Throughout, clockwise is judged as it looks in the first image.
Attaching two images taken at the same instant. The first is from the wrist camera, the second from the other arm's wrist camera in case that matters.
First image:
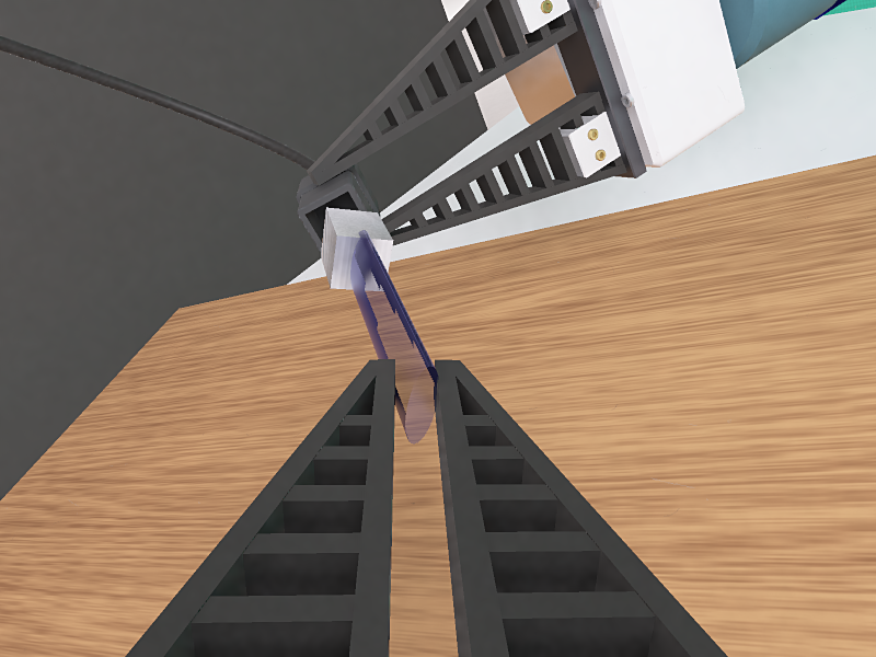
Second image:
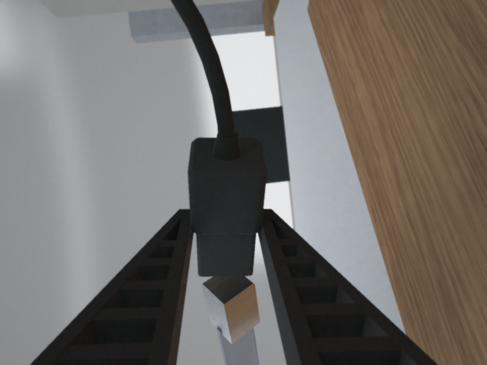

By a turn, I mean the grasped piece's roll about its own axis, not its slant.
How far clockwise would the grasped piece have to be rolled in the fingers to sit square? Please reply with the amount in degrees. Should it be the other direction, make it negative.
-9
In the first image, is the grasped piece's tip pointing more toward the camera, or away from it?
Away
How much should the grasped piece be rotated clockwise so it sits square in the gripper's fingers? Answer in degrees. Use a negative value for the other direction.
-9
